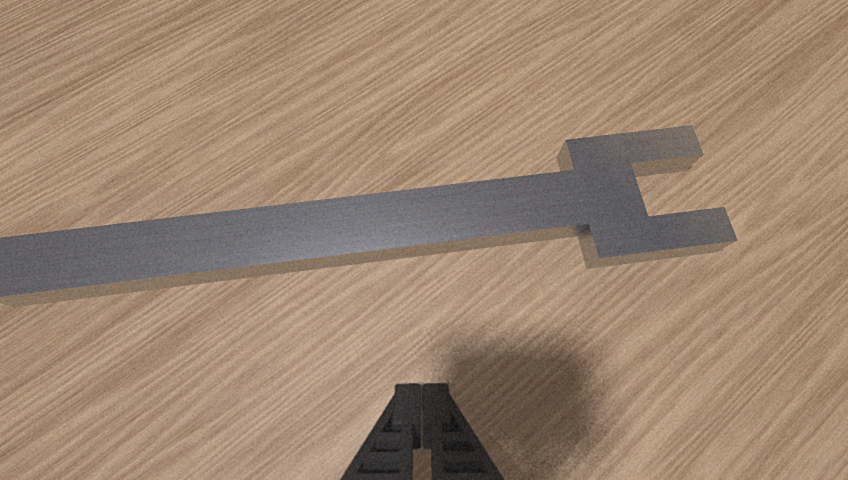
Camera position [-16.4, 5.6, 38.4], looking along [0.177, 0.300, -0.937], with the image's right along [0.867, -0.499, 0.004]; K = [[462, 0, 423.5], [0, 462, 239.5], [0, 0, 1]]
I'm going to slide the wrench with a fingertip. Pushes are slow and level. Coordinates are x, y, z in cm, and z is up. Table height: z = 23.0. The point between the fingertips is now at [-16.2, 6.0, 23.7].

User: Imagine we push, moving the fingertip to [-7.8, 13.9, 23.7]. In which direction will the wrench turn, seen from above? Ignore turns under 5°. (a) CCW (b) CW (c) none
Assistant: a
